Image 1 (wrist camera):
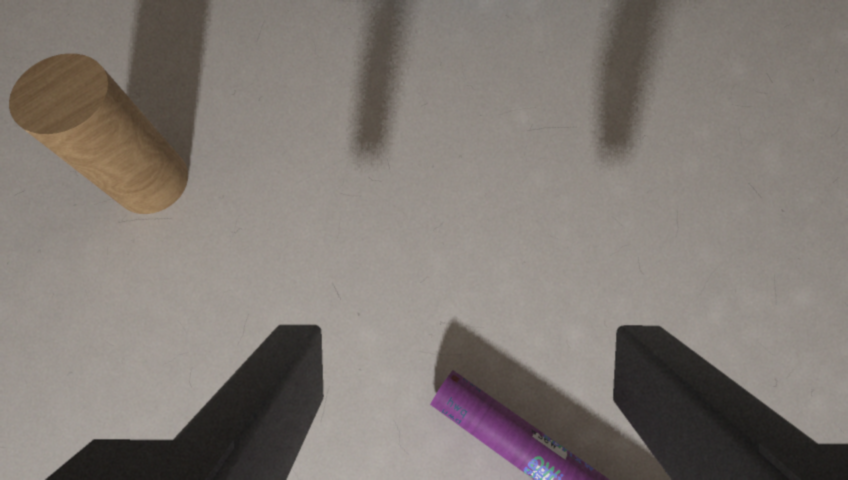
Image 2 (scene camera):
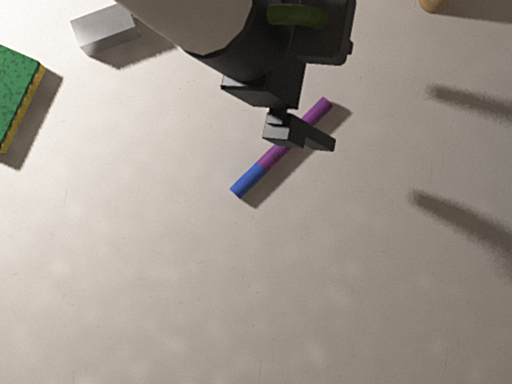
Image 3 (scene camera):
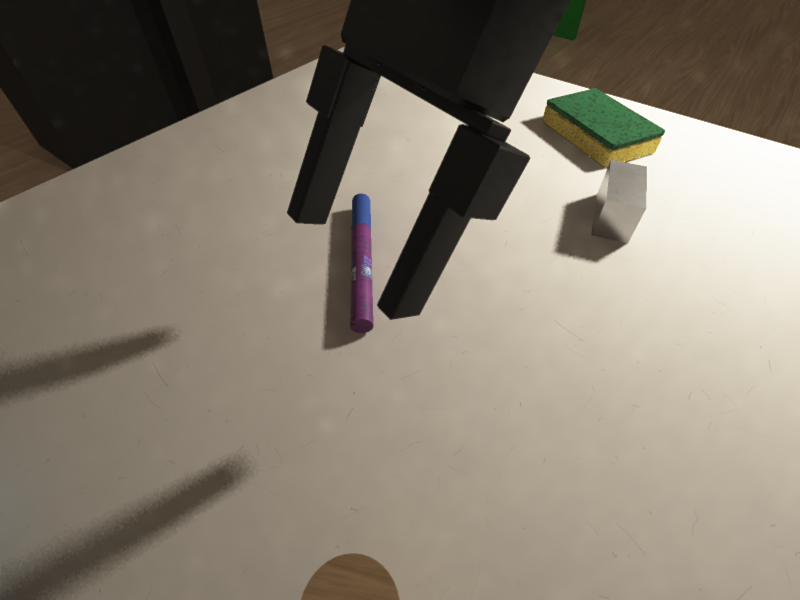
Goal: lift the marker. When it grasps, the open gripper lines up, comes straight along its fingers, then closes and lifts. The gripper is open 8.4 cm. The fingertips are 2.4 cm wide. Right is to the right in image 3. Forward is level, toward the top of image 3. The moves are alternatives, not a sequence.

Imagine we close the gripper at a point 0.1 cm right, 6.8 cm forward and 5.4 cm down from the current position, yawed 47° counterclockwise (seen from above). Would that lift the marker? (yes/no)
yes

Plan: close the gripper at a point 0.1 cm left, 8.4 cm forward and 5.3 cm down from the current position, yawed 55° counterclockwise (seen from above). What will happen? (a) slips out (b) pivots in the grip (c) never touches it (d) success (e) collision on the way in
d

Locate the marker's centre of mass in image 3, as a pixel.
(361, 255)

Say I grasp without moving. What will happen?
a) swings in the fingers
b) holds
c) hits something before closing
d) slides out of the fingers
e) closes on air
e

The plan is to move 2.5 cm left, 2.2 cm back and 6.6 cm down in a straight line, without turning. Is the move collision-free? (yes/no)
no
